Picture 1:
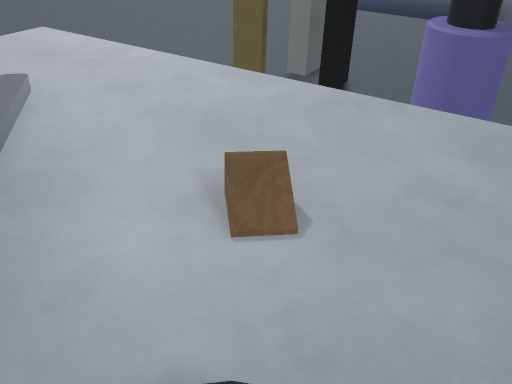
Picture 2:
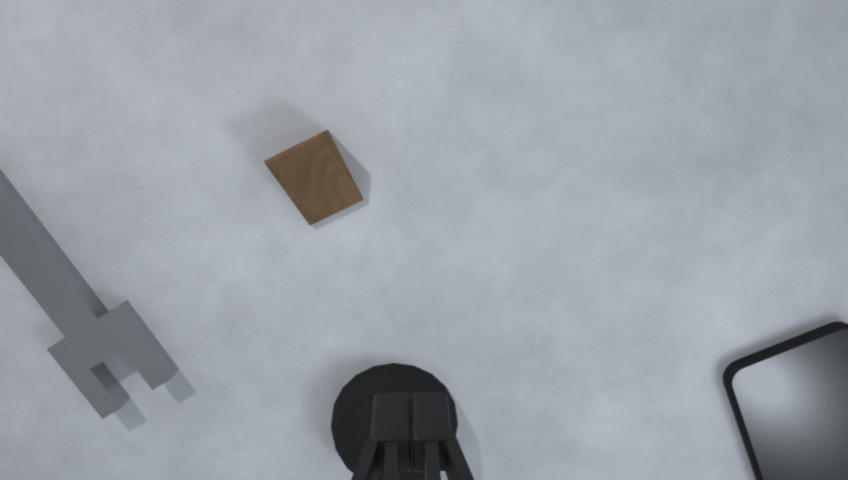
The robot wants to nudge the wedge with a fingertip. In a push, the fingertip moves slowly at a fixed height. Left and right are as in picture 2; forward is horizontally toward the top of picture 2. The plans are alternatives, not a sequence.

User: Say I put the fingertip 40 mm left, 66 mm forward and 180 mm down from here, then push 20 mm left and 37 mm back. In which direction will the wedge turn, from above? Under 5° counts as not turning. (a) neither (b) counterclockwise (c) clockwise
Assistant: b

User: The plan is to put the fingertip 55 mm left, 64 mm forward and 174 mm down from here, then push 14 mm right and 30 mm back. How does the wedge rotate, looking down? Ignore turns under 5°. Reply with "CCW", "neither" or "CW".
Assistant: CW

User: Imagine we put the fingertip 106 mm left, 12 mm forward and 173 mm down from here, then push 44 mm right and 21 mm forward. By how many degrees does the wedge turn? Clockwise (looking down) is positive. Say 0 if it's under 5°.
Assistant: 17

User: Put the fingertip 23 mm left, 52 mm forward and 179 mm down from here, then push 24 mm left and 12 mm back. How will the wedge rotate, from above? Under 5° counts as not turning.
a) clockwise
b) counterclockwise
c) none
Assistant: b

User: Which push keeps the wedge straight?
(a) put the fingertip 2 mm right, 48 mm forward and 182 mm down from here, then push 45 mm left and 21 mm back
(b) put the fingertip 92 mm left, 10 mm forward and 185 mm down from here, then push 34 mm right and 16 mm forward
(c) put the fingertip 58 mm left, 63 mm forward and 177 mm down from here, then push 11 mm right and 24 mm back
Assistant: (b)

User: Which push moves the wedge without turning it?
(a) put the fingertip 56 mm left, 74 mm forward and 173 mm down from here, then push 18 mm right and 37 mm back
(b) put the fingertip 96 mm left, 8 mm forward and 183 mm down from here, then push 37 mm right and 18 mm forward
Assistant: (b)
